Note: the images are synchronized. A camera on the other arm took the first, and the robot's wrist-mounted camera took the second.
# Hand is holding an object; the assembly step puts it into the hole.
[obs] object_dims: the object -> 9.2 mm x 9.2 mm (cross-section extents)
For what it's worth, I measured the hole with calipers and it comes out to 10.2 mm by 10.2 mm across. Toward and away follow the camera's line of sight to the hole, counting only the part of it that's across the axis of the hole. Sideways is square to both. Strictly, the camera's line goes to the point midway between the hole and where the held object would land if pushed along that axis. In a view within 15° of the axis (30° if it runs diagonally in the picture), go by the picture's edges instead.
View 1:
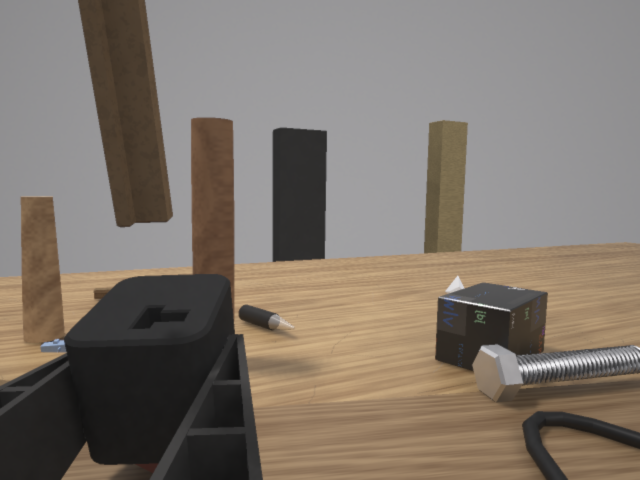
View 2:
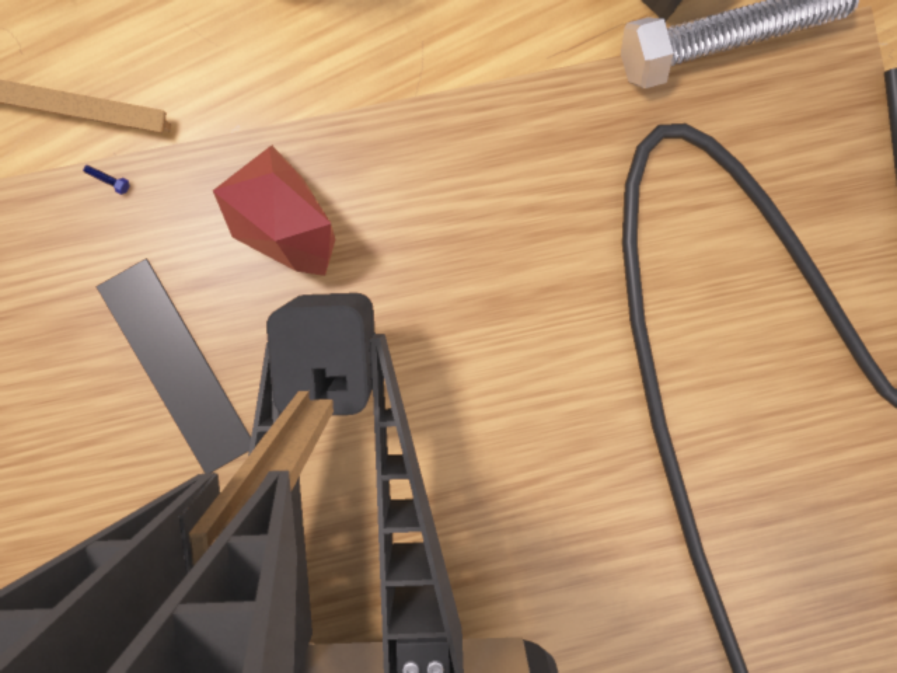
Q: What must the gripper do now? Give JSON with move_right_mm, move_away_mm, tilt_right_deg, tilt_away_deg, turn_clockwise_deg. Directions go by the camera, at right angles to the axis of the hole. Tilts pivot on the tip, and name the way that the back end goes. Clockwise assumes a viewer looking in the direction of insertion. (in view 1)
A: {"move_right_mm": 0.0, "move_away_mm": 0.0, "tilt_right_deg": 0, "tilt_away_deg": 0, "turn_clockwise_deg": 0}
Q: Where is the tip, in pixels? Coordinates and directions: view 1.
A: (148, 221)
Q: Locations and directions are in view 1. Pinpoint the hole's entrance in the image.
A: (162, 315)
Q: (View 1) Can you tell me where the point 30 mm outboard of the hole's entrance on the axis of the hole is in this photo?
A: (142, 181)
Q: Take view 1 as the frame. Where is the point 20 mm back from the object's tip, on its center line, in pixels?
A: (133, 120)
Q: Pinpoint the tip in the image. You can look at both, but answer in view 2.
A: (316, 405)
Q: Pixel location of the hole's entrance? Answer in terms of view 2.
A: (330, 384)
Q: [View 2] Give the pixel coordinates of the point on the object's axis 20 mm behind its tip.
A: (301, 430)
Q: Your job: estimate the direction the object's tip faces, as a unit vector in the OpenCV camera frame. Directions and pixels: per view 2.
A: [-0.01, -0.21, 0.98]
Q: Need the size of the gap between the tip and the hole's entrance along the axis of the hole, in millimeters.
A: 21.8
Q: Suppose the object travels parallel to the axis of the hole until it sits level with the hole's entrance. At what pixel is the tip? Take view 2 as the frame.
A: (330, 384)
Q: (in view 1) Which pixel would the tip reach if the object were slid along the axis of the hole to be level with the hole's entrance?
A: (162, 315)
